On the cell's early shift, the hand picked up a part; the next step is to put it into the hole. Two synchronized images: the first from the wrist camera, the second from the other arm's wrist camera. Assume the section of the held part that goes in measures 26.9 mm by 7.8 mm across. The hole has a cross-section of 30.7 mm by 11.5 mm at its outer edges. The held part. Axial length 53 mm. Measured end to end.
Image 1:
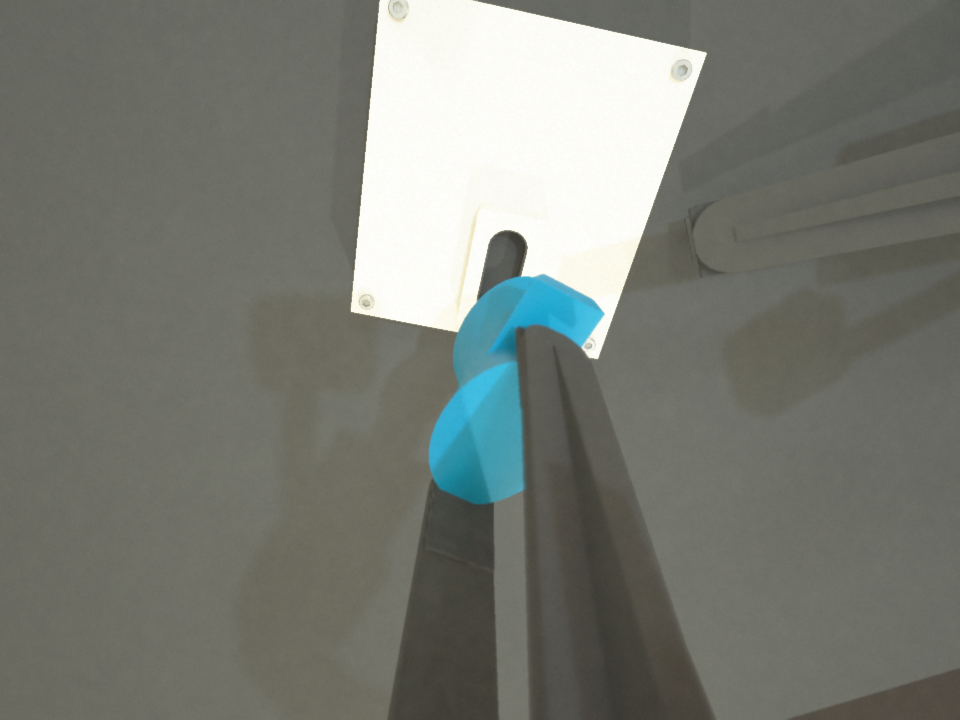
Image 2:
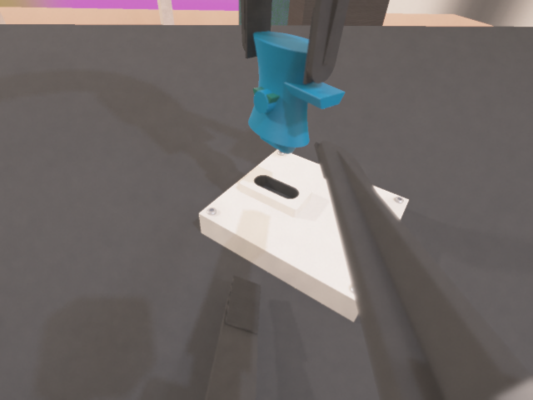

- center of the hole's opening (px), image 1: (501, 276)
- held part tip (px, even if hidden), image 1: (507, 326)
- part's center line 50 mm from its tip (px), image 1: (498, 429)
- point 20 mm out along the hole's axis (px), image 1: (501, 301)
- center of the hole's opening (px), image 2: (276, 186)
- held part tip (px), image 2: (276, 144)
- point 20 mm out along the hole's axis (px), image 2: (278, 160)
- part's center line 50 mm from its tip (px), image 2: (288, 49)
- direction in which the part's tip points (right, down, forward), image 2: [-0.09, 0.76, 0.64]
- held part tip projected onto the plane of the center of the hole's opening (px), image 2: (272, 187)
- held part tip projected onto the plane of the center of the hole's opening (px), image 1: (506, 281)
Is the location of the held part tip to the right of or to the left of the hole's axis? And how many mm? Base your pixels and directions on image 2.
left, 3 mm
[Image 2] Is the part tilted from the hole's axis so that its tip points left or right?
left
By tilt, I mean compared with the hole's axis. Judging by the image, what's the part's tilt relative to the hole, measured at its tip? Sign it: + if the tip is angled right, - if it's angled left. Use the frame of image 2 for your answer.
-2°
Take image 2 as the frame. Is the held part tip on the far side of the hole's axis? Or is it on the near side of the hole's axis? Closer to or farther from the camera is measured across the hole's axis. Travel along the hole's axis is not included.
near side
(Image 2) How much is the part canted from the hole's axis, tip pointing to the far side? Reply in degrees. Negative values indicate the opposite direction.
-2
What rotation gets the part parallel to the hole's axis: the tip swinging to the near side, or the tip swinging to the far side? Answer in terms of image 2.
far side
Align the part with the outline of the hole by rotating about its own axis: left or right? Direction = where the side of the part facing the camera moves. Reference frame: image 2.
right
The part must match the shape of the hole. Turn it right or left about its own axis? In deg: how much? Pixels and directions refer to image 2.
right, 16 degrees
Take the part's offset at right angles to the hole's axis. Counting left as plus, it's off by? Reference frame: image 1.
-2 mm
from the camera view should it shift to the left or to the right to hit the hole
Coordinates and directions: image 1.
to the left
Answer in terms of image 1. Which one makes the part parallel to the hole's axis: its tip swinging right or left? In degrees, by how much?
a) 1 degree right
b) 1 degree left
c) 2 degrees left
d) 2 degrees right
c
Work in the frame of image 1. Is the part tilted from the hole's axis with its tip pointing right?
yes
